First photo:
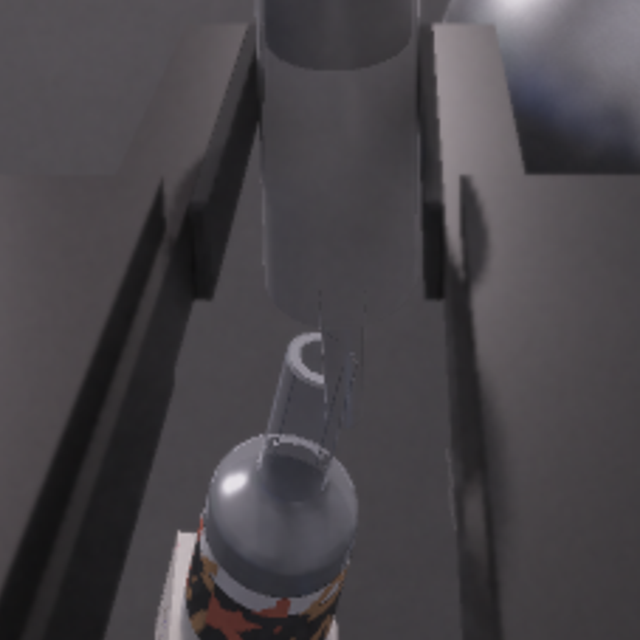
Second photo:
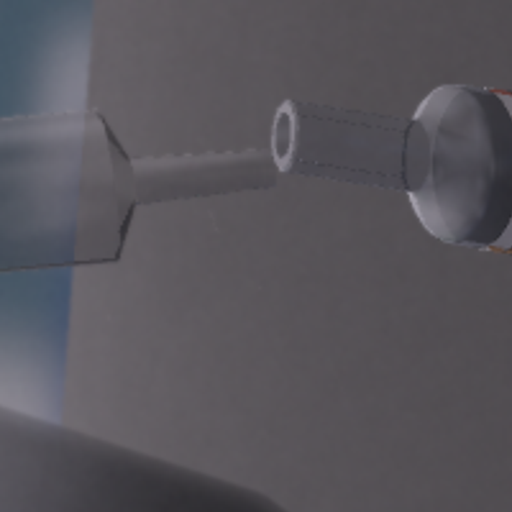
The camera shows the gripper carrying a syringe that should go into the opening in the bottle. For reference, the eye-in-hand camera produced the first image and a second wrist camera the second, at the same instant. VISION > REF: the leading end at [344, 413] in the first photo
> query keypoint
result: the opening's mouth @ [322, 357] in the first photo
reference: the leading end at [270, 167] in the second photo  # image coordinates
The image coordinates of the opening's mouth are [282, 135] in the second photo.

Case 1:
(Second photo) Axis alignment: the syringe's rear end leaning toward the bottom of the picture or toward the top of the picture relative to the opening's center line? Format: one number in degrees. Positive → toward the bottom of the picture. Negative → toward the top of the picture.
14

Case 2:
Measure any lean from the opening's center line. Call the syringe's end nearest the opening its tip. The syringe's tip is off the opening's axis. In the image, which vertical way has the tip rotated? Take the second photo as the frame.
Up

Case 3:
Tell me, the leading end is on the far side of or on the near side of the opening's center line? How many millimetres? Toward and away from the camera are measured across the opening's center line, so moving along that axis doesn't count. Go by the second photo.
near side, 15 mm

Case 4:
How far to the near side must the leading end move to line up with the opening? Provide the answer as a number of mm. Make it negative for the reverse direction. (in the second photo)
-15

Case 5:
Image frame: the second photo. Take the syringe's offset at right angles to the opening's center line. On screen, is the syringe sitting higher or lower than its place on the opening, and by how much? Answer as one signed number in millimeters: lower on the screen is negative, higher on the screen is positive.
-4 mm

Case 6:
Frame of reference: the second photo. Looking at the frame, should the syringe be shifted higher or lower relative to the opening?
Higher

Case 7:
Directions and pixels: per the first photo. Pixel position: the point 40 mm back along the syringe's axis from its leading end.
[339, 104]

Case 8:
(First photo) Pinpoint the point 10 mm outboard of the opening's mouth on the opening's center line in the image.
[339, 290]

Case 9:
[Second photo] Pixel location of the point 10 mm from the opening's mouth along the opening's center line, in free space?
[209, 123]

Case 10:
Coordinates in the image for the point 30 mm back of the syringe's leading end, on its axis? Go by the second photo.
[17, 192]

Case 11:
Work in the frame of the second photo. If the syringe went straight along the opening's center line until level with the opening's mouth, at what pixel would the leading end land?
[324, 176]

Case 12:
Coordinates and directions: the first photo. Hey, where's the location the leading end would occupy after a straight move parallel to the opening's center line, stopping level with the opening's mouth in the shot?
[331, 460]
